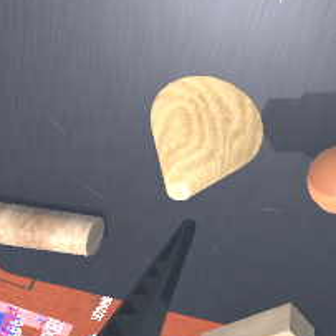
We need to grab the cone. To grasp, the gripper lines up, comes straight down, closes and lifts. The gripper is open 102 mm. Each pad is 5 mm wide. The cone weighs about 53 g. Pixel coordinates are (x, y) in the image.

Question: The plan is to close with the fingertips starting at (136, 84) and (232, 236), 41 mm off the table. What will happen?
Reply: It's held firmly, and lifts cleanly.
